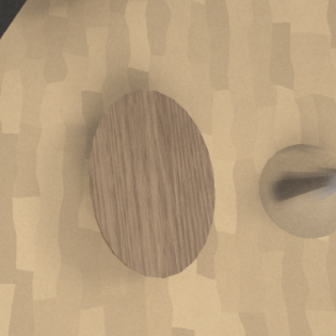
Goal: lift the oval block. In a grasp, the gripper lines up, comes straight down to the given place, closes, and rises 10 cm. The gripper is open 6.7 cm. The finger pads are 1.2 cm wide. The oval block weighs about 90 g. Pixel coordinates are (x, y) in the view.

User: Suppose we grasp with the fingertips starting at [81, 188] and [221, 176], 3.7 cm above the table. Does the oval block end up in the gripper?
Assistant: No.
